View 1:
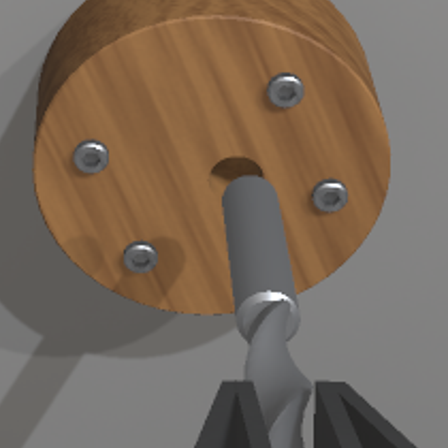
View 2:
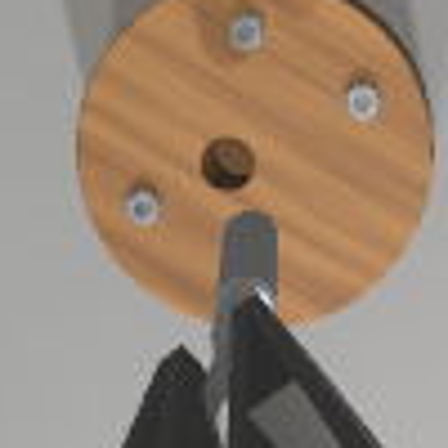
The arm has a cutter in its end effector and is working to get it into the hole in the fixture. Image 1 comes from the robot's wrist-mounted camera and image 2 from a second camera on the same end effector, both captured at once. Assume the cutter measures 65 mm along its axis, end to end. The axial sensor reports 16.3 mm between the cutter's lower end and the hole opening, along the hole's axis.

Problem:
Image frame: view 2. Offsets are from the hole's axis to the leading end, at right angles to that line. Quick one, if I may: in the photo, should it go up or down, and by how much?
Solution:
Up, 6.6 mm

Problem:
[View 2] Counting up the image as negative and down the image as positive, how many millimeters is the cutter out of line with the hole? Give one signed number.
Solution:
+6.6 mm

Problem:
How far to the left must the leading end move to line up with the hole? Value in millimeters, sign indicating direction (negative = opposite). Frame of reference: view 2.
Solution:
4.9

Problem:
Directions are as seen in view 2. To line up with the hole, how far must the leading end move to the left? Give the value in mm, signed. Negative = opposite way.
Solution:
4.9

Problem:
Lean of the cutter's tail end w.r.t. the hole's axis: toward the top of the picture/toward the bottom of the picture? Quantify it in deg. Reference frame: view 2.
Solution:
down, 6 degrees

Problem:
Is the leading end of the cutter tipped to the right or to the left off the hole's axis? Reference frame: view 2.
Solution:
left

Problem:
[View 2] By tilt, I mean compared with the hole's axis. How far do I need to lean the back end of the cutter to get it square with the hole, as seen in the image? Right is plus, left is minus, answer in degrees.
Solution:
-5°
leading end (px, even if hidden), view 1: (249, 198)
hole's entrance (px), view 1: (236, 179)
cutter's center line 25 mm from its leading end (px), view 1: (265, 303)
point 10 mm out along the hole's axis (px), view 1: (241, 223)
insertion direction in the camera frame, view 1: [0.04, -0.45, 0.89]
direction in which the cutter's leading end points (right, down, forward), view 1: [0.05, -0.33, 0.94]
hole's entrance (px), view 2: (227, 164)
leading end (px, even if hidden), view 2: (251, 235)
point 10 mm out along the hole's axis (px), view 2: (218, 174)
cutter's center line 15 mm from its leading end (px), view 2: (248, 270)
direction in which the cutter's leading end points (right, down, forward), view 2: [0.09, -0.29, 0.95]
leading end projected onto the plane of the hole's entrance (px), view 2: (264, 214)
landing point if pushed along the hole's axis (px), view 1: (239, 127)

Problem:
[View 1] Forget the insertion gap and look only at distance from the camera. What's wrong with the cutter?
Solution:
Too close to the camera.
